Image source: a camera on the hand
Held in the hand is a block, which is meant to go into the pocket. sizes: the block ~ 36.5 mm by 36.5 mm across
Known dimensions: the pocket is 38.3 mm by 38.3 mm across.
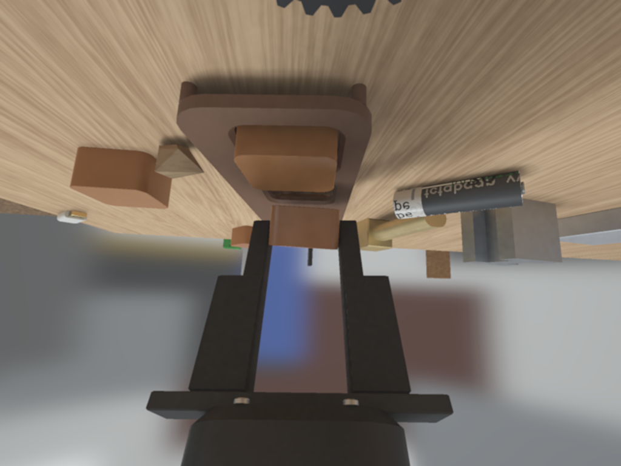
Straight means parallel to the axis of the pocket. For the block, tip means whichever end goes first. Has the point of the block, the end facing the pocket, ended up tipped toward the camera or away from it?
Toward the camera
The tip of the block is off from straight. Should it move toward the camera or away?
away
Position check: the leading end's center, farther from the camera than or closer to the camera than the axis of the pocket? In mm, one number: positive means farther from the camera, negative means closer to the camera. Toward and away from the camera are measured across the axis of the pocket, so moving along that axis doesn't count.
-1
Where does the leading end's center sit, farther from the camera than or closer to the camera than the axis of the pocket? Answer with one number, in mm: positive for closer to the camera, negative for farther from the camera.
1
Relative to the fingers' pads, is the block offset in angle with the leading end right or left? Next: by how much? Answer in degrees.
Right, 3.8°
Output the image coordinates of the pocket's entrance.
(299, 194)
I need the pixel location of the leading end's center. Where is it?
(306, 210)
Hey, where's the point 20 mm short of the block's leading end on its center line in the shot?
(304, 245)
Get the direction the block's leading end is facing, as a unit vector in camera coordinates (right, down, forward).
[0.07, -1.00, 0.02]
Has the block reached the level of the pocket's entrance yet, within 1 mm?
No
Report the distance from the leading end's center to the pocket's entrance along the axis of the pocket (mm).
10 mm
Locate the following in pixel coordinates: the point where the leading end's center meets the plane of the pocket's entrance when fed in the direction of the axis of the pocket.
(307, 194)
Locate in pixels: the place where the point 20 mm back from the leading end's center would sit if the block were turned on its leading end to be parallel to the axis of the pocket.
(305, 245)
